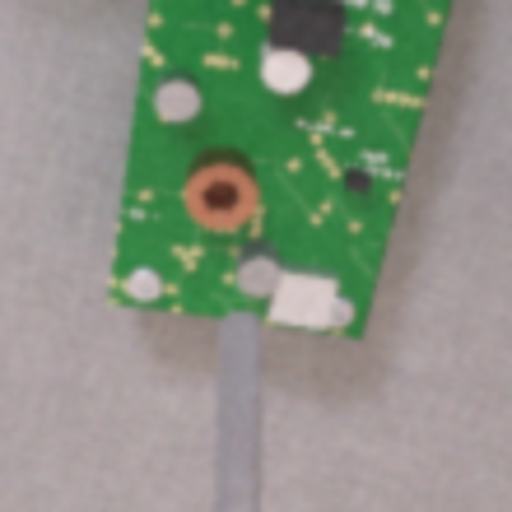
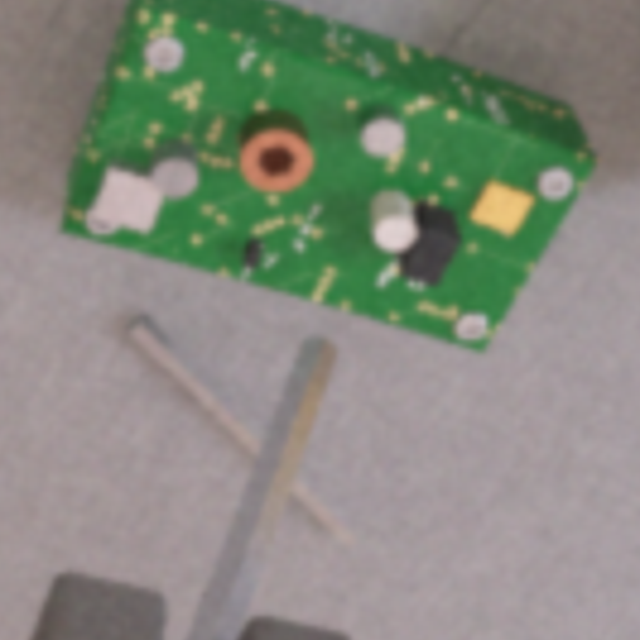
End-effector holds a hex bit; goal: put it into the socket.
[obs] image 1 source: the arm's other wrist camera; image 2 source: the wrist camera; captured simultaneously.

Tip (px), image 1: [241, 323]
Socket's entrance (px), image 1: [221, 197]
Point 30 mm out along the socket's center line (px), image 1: [220, 300]
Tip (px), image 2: [318, 349]
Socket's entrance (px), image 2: [276, 161]
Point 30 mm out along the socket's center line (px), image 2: [288, 275]
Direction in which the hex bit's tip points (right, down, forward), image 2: [0.27, -0.69, 0.67]
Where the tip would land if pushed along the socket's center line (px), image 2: [297, 180]
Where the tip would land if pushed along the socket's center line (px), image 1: [239, 174]
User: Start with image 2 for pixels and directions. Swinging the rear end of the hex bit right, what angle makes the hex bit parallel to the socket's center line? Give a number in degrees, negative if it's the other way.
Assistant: 15
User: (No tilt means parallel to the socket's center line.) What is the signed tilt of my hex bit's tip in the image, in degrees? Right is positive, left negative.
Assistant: 15°
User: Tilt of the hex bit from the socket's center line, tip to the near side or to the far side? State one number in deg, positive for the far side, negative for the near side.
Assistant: 6
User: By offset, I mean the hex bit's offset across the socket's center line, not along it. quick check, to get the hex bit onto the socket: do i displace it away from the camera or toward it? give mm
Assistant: toward the camera, 3.6 mm
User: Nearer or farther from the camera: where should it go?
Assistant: nearer
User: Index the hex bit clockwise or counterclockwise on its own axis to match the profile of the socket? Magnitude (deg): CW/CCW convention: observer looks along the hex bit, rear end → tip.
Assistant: Can't tell exactly from this view: somewhere between 14° clockwise and 17° counterclockwise. A closer look or another angle would help.
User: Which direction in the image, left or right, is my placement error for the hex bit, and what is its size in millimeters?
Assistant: Right, 2.8 mm
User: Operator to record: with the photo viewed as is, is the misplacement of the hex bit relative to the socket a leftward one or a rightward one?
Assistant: Rightward
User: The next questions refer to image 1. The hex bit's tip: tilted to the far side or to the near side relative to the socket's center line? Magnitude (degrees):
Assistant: Near side, 16°
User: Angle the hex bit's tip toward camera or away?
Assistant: away
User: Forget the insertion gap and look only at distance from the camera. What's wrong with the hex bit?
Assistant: Too close to the camera.
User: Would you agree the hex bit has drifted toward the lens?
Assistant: Yes
